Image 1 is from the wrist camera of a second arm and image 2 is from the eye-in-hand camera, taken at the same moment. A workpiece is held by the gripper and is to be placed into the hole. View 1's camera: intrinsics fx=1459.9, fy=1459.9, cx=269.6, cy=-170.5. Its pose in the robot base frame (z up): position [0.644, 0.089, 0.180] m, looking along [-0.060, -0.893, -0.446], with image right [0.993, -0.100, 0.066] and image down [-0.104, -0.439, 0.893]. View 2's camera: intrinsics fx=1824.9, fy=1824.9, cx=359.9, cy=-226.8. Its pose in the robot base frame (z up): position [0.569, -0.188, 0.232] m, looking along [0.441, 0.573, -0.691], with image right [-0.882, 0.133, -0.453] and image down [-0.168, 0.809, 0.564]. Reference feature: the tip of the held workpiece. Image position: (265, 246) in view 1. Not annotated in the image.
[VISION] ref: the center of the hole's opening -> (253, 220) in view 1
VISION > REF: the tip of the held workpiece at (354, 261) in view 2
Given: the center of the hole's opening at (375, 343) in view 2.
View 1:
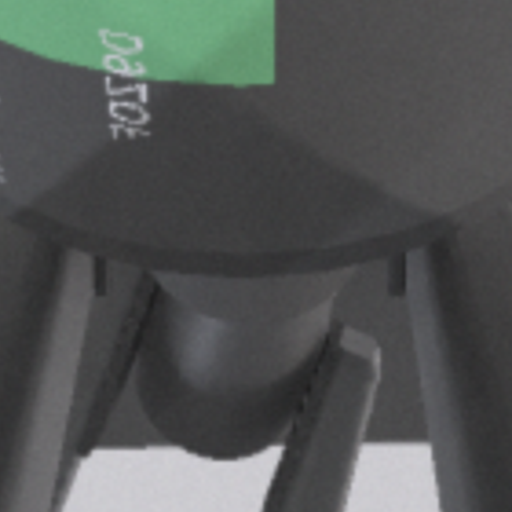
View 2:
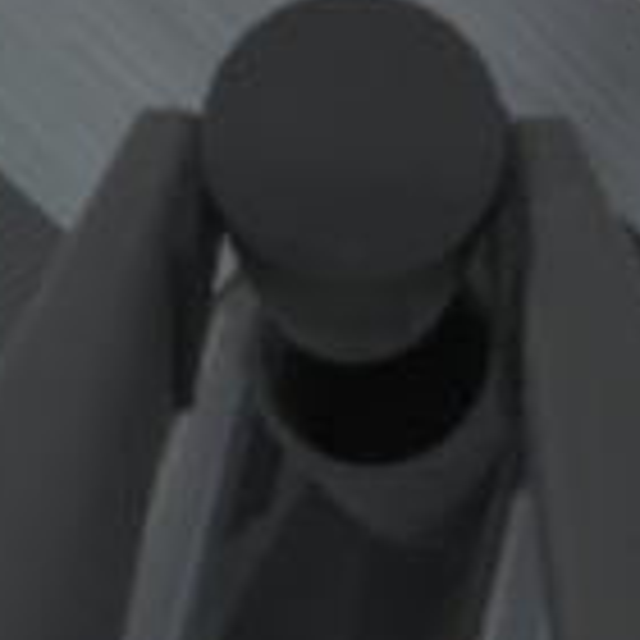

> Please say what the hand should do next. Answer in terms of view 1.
Swing the workpiece's tail end 10.1° right and 3.0° towards the camera, pivoting on its tip. Move the workpiece 1.2 mm left and 3.7 mm towards the camera. Then guide it straight in.
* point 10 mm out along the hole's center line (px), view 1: (253, 274)
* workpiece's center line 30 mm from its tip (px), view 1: (222, 370)
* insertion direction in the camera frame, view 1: [0.00, -0.74, -0.67]
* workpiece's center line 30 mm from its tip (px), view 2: (353, 134)
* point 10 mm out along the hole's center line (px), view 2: (353, 311)
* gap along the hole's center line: 10.6 mm
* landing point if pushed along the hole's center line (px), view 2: (377, 298)
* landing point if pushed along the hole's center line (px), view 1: (265, 188)
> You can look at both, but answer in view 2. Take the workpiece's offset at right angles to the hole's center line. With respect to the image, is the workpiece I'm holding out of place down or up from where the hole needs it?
up
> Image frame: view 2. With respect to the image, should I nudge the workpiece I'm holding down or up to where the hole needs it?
down
